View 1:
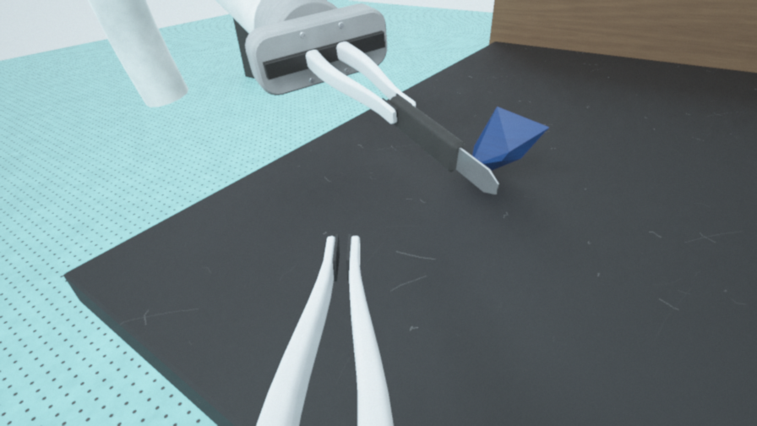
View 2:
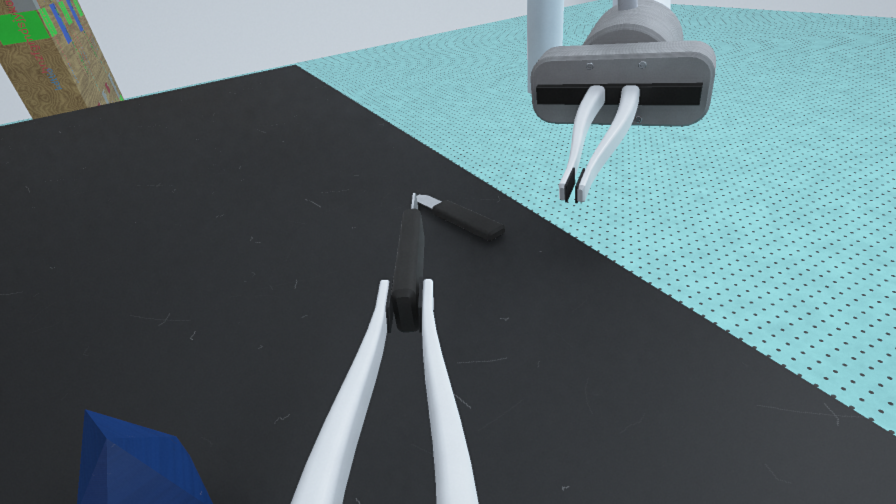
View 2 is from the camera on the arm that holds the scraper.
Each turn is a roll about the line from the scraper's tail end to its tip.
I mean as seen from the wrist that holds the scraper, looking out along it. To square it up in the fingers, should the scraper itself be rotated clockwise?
Yes
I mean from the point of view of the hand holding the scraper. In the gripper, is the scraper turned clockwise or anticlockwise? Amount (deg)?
Anticlockwise, 6°
